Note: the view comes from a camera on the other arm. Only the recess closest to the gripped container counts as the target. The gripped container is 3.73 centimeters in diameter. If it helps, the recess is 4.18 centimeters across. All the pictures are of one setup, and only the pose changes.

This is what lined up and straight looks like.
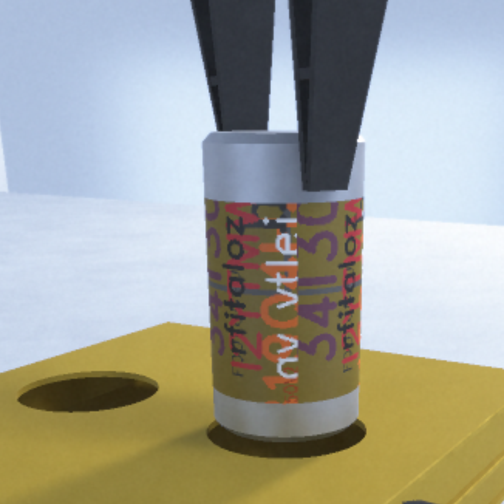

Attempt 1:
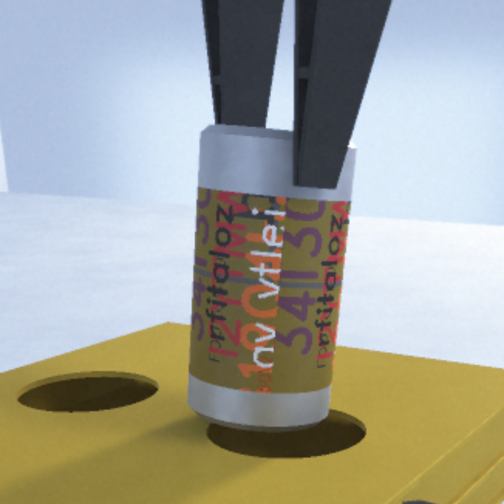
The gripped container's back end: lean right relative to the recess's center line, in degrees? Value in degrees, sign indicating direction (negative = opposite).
6

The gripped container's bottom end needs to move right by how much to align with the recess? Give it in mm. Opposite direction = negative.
7.5

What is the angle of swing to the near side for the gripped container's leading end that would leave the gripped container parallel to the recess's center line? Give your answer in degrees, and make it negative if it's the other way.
-3

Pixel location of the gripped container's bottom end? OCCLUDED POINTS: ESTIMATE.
(257, 412)

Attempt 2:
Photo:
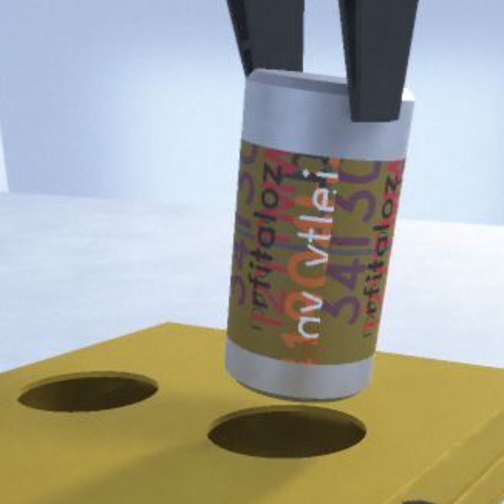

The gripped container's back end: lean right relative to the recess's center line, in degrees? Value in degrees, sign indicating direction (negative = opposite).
6

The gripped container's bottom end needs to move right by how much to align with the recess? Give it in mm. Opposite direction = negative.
-2.8

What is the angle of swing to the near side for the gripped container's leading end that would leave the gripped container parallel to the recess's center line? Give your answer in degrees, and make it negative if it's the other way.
4

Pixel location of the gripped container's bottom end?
(297, 377)

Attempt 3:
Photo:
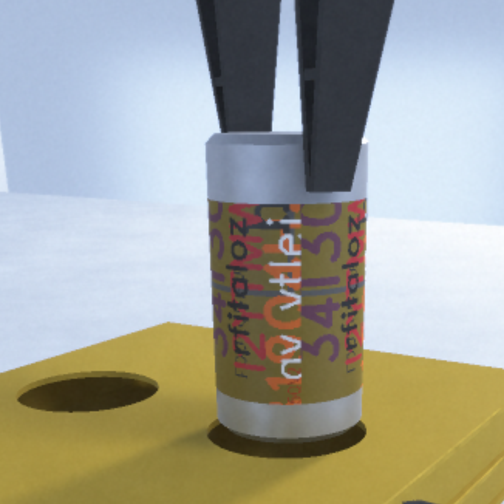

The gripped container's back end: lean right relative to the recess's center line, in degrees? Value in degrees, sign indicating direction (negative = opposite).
0

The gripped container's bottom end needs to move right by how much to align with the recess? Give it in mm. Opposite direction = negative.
-0.8

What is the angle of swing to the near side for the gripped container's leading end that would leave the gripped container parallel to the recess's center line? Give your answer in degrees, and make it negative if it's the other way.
0

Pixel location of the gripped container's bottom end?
(289, 420)

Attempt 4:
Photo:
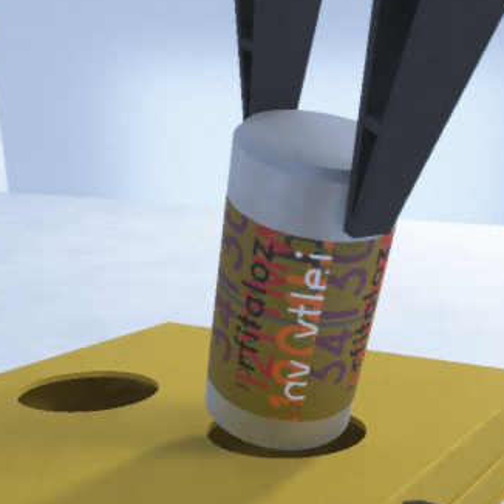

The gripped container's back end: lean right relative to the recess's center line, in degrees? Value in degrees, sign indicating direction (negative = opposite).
9

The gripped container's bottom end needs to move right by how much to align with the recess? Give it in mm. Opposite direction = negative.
2.5

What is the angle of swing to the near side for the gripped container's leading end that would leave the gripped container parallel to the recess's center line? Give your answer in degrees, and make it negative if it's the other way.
17

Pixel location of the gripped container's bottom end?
(276, 410)

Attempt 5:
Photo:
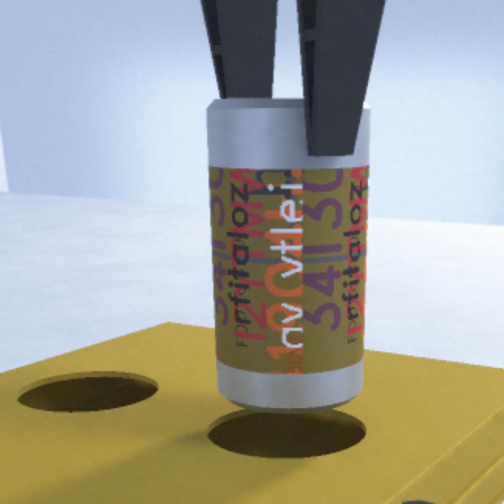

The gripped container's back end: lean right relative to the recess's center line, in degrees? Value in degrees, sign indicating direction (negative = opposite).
0

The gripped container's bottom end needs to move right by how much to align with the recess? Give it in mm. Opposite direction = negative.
-1.0

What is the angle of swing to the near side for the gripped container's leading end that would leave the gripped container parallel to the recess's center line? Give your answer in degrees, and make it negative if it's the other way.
0

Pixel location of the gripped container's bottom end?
(290, 393)

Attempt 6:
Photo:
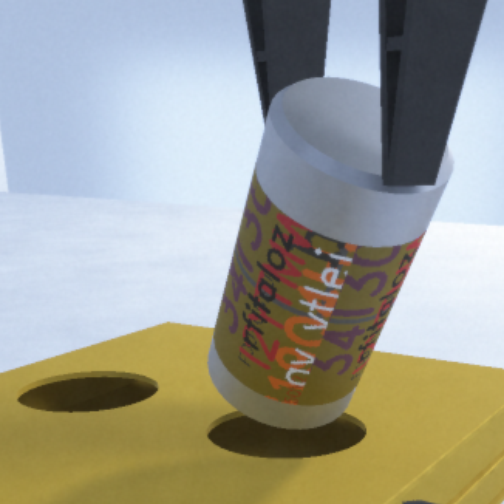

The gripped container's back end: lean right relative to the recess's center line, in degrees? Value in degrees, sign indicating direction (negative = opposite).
15

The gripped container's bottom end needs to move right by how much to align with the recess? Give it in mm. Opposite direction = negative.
1.7

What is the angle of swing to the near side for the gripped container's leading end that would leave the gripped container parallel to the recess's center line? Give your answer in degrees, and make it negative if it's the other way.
28

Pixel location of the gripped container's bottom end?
(279, 378)

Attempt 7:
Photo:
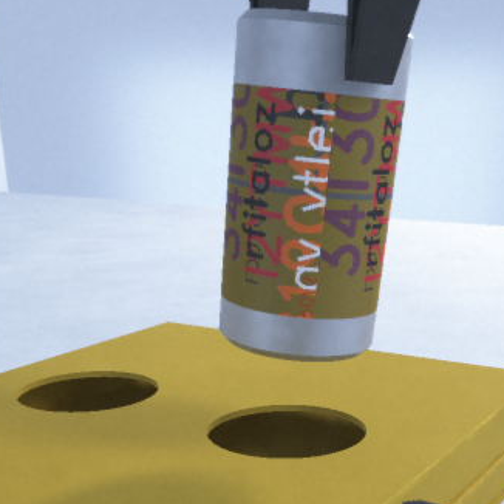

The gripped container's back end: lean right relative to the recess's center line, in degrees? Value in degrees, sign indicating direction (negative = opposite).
6

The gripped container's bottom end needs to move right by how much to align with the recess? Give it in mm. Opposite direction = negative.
-2.3

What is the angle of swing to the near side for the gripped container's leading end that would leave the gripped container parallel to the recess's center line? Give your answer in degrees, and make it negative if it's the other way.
1

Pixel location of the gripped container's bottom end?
(295, 341)
